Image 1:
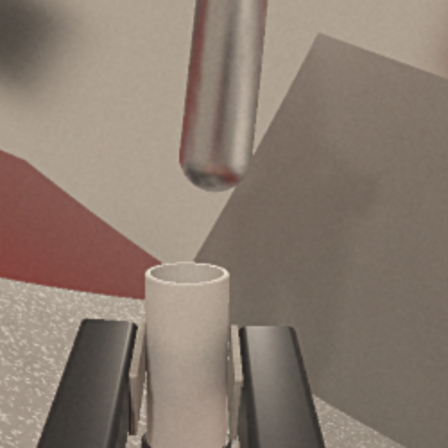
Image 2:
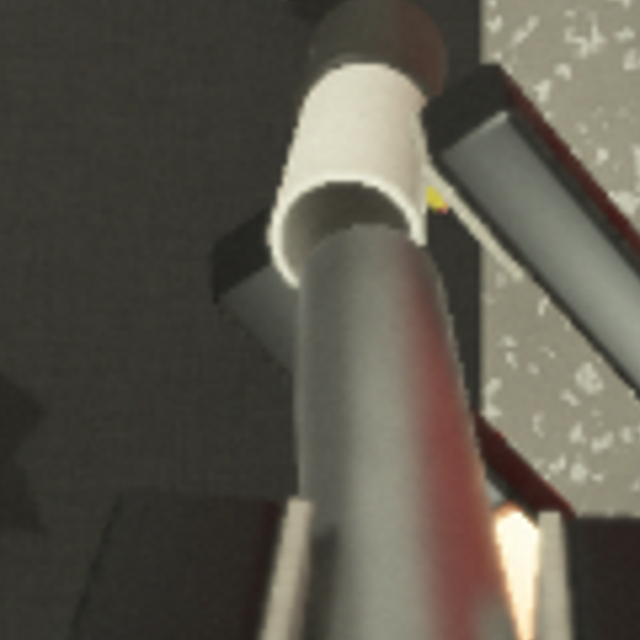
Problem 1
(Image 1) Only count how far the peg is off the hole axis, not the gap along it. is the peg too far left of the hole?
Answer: no
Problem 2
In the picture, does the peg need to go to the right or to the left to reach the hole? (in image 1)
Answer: It needs to go to the left.
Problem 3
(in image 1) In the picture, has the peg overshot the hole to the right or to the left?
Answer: It has overshot to the right.
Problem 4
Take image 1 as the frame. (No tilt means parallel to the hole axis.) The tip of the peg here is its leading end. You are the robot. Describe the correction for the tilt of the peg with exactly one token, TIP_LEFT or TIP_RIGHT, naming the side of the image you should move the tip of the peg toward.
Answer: TIP_RIGHT
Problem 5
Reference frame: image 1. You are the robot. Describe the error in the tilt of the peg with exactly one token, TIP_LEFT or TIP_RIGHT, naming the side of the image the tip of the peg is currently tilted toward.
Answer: TIP_LEFT
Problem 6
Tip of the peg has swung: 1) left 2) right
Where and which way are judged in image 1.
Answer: 1
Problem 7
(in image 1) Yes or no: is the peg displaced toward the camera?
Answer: No
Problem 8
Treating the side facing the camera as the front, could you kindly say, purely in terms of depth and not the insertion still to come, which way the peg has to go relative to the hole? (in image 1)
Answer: Toward the front
